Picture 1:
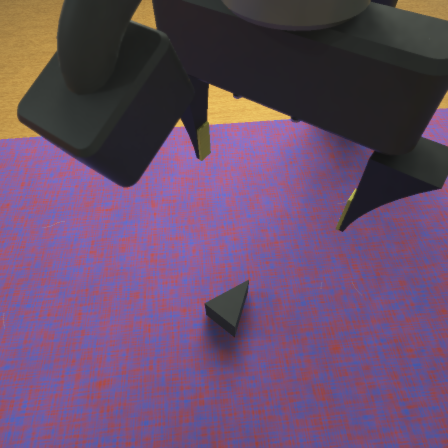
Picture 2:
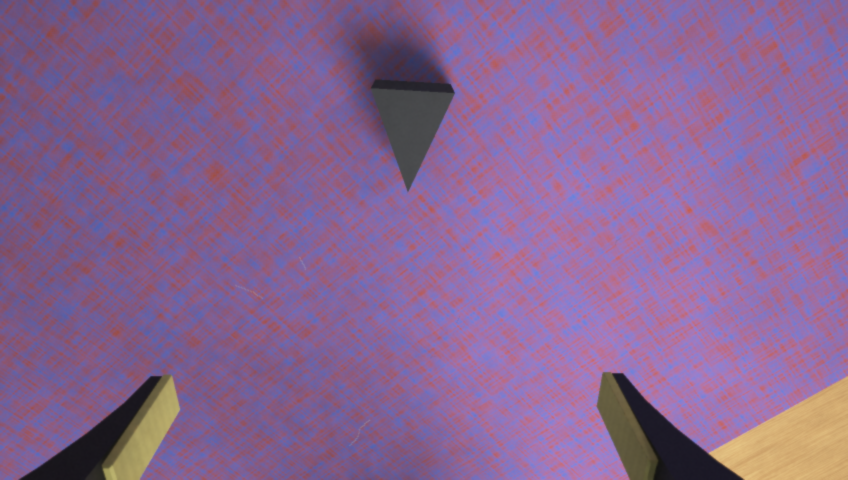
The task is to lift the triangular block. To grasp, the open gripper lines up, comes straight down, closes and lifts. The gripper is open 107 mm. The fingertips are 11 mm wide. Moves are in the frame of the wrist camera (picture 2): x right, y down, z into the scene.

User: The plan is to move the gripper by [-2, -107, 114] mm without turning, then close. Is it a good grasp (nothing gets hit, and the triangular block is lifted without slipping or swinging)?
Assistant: Yes.

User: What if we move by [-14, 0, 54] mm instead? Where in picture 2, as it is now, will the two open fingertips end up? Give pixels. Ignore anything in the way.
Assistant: [210, 347] and [510, 345]

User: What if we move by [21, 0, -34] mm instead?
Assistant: [203, 443] and [767, 438]

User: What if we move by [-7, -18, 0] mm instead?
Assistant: [147, 319] and [569, 317]

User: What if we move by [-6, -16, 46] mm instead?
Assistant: [223, 306] and [536, 304]

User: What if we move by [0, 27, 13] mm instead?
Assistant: [198, 474] and [583, 470]

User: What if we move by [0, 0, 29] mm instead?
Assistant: [221, 364] and [567, 362]

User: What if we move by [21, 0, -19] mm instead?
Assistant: [231, 417] and [723, 413]
